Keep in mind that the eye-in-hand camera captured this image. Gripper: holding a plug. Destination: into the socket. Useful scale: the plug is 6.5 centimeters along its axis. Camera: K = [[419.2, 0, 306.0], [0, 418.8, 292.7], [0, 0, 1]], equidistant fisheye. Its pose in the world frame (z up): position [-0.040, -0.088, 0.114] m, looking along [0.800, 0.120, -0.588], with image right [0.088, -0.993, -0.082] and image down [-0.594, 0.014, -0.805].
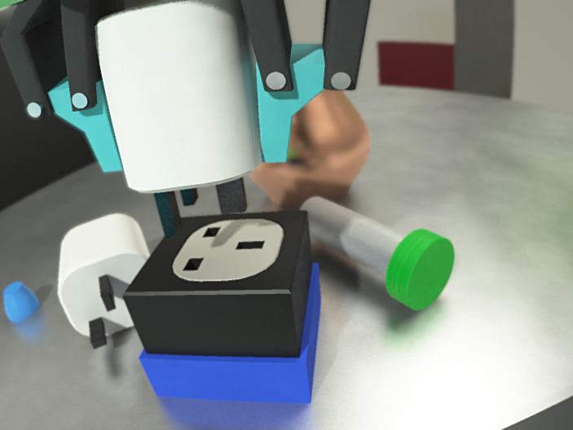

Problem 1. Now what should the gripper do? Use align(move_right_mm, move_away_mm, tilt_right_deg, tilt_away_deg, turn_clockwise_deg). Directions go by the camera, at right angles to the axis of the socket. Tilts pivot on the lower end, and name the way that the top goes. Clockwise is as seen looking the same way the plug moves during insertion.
align(3.4, 3.3, 0, 0, 5)
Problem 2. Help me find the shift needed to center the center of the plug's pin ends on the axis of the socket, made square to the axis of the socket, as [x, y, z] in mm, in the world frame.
[4.3, -2.0, 0.0]
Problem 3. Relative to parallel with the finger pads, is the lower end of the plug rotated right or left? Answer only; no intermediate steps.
right
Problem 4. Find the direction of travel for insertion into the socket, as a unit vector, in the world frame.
[0.00, 0.00, -1.00]
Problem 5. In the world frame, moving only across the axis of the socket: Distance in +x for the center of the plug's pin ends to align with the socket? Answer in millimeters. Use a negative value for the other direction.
+4.3
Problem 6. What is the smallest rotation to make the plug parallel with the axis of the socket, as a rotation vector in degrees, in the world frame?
[0, 0, 0]
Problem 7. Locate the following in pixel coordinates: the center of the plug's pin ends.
(211, 213)
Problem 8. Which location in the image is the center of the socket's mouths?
(229, 246)
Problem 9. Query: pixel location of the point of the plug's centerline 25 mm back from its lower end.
(196, 137)
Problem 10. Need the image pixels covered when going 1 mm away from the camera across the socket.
1.4
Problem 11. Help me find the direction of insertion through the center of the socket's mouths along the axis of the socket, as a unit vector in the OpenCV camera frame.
[0.08, 0.80, 0.59]
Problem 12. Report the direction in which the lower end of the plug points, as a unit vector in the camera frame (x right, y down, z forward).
[0.08, 0.80, 0.59]
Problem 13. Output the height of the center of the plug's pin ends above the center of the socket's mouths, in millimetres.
14.6
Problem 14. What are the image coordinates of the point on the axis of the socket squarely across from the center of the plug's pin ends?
(221, 207)
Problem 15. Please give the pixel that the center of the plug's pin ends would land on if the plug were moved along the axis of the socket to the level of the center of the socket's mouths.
(220, 252)
